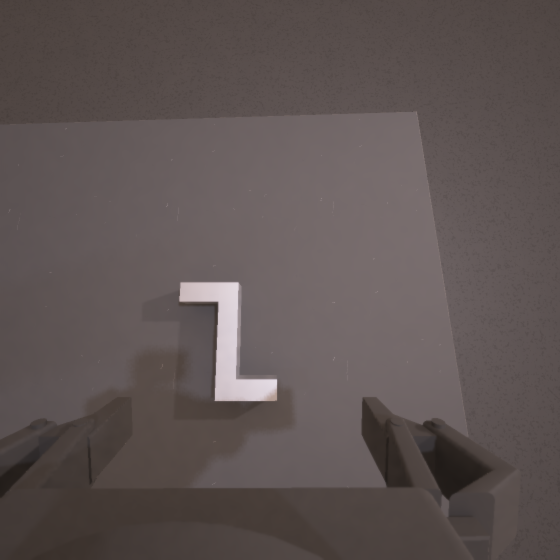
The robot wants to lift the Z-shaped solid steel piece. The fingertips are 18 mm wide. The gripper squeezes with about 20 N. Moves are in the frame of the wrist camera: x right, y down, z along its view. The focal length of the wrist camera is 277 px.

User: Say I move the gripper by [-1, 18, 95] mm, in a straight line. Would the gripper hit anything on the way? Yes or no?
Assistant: No

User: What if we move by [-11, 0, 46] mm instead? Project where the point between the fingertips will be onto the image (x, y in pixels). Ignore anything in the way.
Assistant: [238, 379]

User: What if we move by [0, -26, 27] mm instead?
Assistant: [253, 344]
